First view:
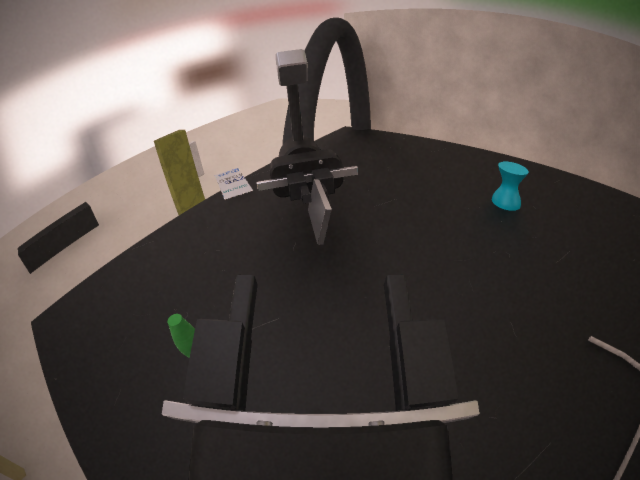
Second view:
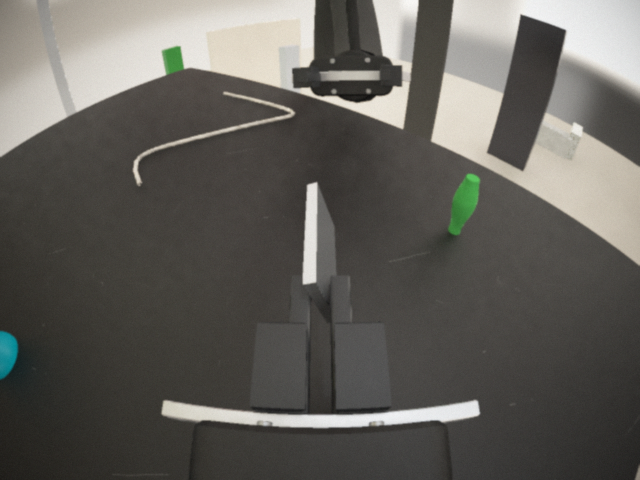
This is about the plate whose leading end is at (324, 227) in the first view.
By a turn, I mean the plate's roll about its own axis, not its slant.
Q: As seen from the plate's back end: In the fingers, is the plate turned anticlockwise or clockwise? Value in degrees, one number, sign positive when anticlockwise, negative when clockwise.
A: 17
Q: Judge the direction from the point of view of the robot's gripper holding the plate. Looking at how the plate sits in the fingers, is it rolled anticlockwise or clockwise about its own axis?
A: Anticlockwise
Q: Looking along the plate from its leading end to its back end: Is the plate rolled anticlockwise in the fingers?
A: No
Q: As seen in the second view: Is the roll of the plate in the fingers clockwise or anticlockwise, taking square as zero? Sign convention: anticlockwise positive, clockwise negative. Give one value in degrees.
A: 17
